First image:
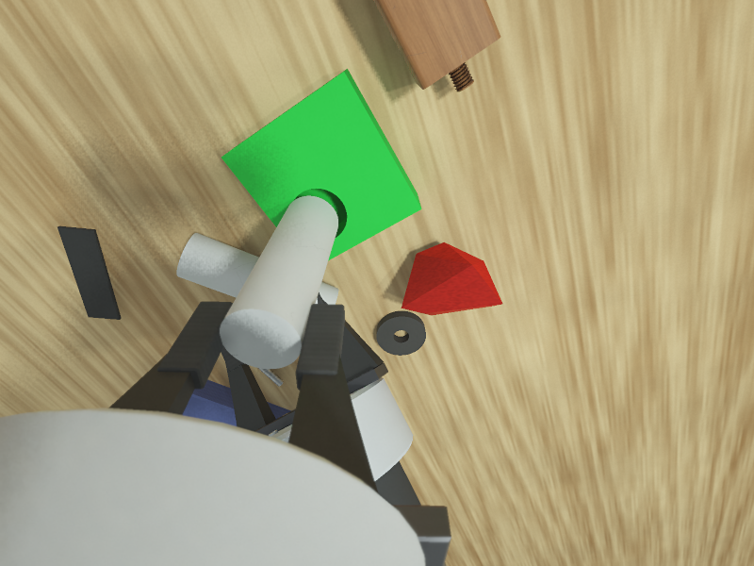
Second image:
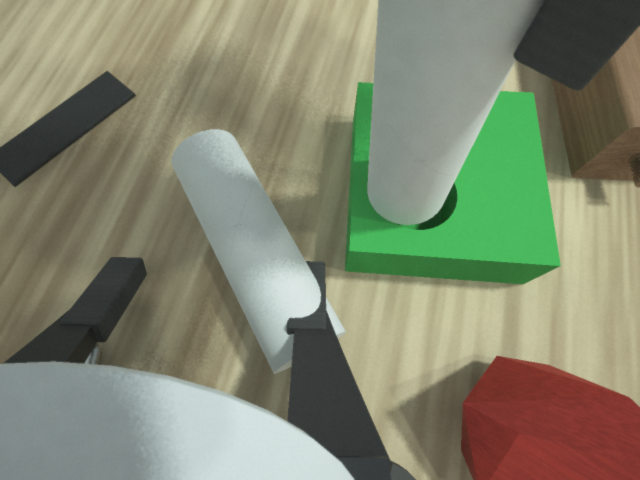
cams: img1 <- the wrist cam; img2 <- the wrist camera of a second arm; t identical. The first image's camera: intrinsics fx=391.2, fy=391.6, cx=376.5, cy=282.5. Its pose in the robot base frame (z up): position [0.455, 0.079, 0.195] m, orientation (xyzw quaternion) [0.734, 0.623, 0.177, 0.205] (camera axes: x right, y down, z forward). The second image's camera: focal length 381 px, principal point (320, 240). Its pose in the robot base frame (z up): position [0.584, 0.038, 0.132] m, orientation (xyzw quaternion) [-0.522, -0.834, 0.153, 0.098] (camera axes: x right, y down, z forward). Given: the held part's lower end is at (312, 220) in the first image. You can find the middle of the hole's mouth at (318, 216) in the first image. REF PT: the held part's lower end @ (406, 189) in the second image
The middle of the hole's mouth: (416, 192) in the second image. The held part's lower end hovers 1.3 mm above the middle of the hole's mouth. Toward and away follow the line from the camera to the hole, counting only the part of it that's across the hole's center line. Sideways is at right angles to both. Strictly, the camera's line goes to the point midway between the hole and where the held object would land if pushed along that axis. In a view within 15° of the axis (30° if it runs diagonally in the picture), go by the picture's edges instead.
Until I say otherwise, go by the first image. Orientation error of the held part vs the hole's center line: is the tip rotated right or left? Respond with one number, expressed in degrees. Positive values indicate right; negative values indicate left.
2

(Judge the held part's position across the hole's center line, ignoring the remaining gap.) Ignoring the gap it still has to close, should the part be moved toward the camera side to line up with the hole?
Yes

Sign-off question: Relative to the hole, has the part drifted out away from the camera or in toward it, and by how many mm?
Out away from the camera, 2.7 mm

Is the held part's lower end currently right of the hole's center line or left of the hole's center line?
left

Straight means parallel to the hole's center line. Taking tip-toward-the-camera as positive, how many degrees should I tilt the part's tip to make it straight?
-5 degrees

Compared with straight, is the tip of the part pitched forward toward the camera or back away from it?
The tip is pitched forward toward the camera.
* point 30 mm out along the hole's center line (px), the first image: (309, 244)
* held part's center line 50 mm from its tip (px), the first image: (285, 283)
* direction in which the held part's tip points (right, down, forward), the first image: [0.06, -0.58, 0.81]
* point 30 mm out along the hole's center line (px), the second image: (444, 134)
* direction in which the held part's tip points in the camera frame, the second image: [0.09, 0.33, 0.94]
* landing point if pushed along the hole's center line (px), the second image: (405, 191)
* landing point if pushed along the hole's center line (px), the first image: (312, 219)
